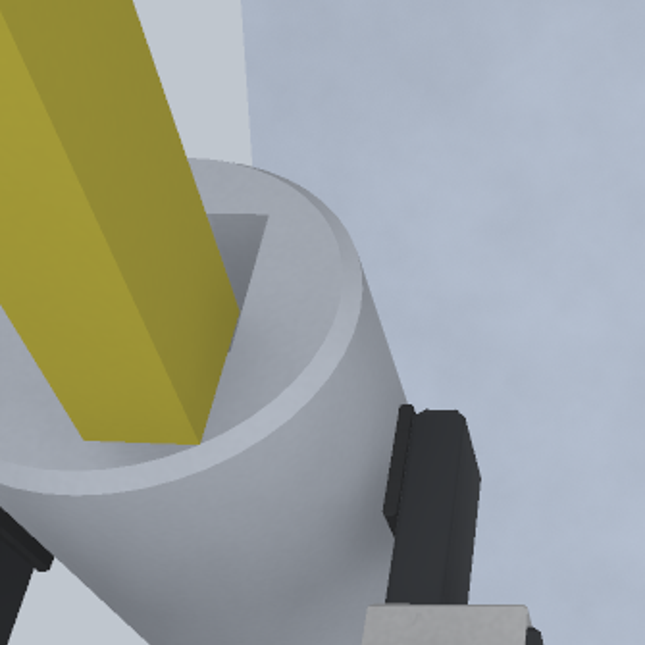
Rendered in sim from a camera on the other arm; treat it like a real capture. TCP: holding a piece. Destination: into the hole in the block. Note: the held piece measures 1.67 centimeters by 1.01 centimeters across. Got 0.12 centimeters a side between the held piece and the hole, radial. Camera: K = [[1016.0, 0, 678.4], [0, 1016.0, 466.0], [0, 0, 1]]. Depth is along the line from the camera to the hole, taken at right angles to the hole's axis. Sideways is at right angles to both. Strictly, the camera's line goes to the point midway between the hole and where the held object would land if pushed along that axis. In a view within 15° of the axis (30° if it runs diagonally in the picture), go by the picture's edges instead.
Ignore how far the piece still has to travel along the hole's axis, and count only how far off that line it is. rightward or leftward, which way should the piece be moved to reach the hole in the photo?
rightward

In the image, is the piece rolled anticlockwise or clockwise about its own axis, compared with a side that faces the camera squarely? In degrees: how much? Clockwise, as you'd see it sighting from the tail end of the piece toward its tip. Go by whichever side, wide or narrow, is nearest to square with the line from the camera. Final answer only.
30.8° clockwise

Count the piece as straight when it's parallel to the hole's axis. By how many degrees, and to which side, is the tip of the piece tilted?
5.6° to the left

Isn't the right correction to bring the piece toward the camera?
No

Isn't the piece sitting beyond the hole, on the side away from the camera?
No

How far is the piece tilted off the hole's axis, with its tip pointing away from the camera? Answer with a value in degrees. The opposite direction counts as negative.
-0.2

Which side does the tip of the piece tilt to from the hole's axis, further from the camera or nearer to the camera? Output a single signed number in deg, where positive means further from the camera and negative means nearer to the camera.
-0.2
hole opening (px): x=190, y=279
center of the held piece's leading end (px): x=166, y=372
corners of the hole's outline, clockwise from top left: x=153, y=212, x=269, y=214, x=230, y=352, x=102, y=350
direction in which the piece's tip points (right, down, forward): [-0.11, 0.58, 0.81]
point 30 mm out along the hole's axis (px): x=47, y=18
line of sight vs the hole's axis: 47.1°
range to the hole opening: 11.9 cm
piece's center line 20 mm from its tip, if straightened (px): x=65, y=218
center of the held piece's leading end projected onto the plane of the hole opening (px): x=173, y=383
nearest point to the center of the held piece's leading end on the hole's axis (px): x=183, y=267
